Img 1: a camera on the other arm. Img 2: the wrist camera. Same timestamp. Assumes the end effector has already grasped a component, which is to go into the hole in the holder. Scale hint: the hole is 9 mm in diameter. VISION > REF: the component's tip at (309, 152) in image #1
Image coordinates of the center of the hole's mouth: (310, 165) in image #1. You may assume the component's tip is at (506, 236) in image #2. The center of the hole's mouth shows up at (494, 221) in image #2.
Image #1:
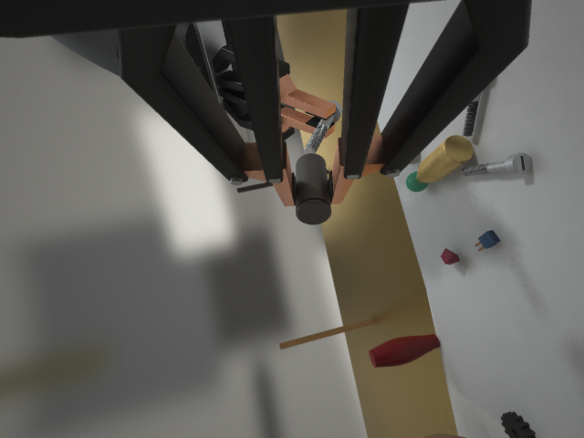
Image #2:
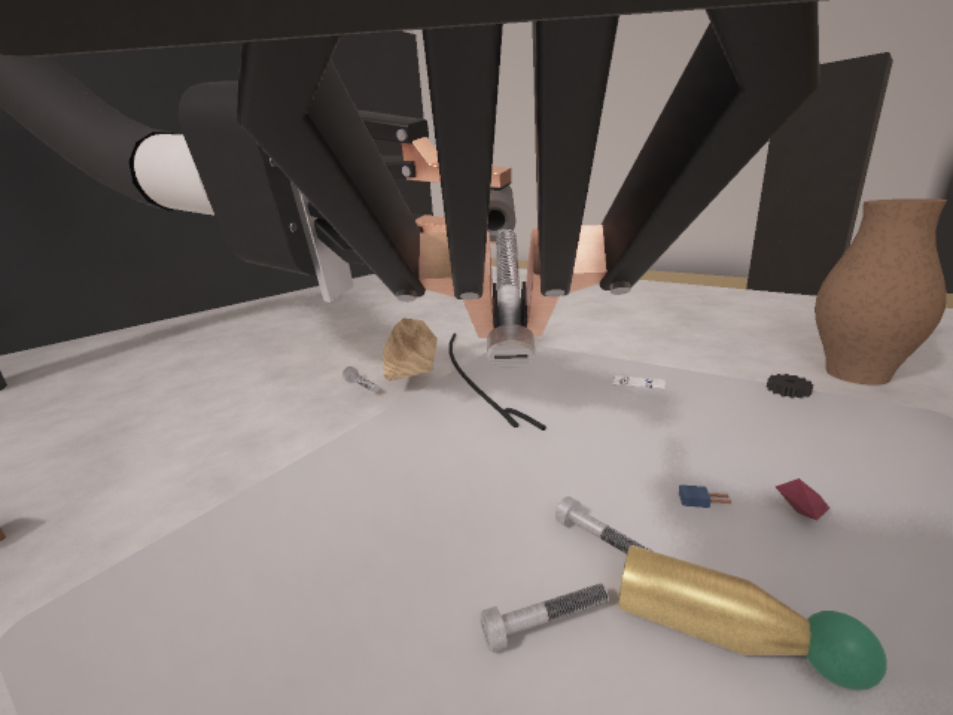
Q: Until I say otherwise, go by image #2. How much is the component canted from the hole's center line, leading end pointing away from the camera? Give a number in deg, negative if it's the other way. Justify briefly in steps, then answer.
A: If it were straight, the component would be seen about 20° from end-on
It's seen about 41° from end-on
Its tail end leans 41 - 20 = 21° away from the camera, so its leading end points towards the camera
So: -21
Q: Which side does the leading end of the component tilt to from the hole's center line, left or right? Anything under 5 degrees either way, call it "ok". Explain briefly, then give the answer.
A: Leading end at (506, 236)
50 mm back along its center line: (510, 343)
If it were straight, that would be at (509, 299)
The difference has a component of 0.2 px right
At about 3.3 px/mm, that's 0.2 / 3.3 = 0.1 mm
Its tail end leans asin(0.1 / 50) = 0° that way
So: ok
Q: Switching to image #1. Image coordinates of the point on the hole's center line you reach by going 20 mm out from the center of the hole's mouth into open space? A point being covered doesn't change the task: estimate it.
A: (309, 145)
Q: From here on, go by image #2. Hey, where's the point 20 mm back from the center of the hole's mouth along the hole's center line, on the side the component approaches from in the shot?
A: (494, 239)
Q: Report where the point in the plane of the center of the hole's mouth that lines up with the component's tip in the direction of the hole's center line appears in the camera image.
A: (505, 220)
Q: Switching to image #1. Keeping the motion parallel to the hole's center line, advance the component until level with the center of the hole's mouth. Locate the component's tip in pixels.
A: (310, 171)
